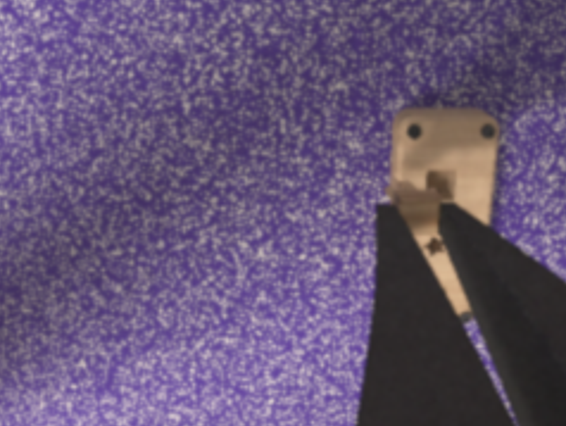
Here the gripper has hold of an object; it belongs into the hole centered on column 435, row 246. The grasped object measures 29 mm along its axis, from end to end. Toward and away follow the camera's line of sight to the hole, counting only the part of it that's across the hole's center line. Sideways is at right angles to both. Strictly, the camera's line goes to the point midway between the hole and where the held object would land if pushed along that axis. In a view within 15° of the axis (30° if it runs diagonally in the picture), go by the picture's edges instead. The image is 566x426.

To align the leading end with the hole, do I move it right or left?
right
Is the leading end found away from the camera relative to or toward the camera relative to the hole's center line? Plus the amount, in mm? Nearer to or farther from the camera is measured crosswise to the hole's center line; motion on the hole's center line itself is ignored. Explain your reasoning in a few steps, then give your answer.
Leading end at (397, 188), hole at (435, 246)
Gap along the axis ≈ 11.7 mm
Pushed straight in, it lands at (391, 177)
Its miss has a component of 81.1 px toward the camera
Scale that way ≈ 2.32 px/mm
Offset = 81.1 / 2.32 = 35.0 mm
Answer: toward, 35.0 mm
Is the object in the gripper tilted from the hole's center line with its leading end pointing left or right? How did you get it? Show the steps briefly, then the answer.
Leading end at (397, 188)
20 mm back along its center line: (412, 208)
If it were straight, that would be at (407, 210)
The difference has a component of 5.8 px right
At about 3.11 px/mm, that's 5.8 / 3.11 = 1.9 mm
Its tail end leans asin(1.9 / 20) = 5° that way, so its leading end points left
Answer: left
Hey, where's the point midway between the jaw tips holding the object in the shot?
(413, 210)
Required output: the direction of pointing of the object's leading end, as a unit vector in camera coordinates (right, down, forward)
[-0.08, -0.28, 0.96]
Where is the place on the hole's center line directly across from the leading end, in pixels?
(442, 259)
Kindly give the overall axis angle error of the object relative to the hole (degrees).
5°
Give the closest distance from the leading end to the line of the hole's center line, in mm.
35.1 mm
